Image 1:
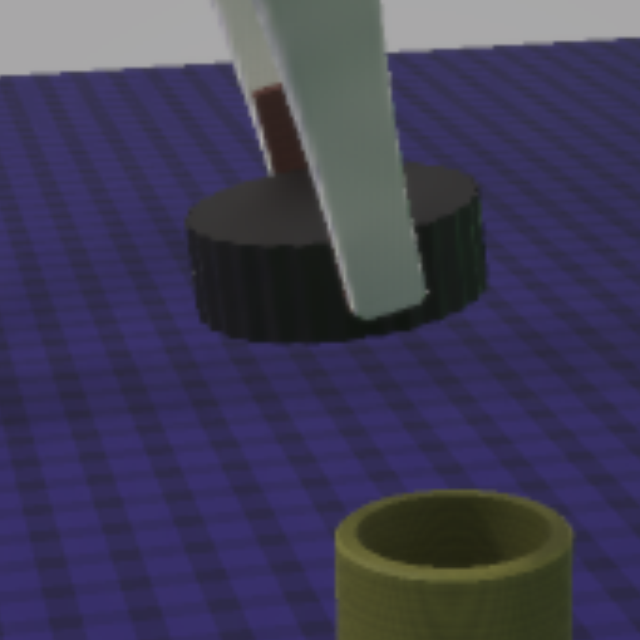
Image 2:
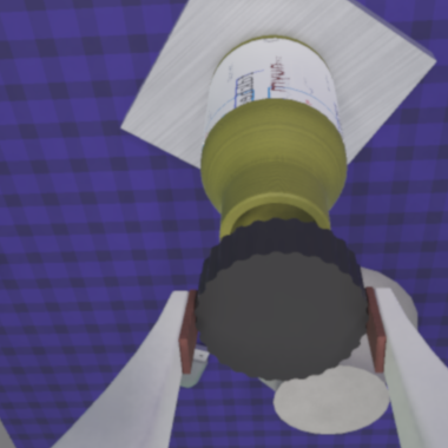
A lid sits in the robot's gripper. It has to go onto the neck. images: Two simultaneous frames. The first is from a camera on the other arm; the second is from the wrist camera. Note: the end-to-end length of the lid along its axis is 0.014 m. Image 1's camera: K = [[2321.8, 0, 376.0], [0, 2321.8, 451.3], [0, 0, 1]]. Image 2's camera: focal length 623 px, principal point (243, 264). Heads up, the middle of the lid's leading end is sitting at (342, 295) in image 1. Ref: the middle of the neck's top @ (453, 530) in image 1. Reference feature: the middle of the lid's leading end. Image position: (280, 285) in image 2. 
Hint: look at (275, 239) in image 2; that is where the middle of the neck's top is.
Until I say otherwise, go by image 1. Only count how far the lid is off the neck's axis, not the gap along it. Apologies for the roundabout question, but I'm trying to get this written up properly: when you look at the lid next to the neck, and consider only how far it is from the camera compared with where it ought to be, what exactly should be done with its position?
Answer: Move it farther from the camera
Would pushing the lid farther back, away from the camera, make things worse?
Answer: No
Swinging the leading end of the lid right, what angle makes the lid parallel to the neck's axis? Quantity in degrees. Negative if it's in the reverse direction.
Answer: -5
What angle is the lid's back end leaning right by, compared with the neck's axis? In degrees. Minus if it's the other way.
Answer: -5
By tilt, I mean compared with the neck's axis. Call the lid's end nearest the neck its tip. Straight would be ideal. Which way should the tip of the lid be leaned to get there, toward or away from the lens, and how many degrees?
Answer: Toward the lens, 2°
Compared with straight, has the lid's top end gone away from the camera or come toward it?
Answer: Toward
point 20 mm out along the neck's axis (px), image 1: (452, 400)
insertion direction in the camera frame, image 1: [0.02, 0.94, 0.34]
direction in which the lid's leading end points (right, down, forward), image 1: [0.11, 0.93, 0.36]
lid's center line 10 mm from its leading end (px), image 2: (280, 311)
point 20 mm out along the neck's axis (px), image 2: (276, 284)
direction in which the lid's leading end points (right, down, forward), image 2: [0.03, -0.60, 0.80]
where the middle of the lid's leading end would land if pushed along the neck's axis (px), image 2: (277, 199)
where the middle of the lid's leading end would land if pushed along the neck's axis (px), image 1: (348, 538)
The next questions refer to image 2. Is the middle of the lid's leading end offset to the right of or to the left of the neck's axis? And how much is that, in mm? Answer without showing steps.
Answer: 1.1 mm right
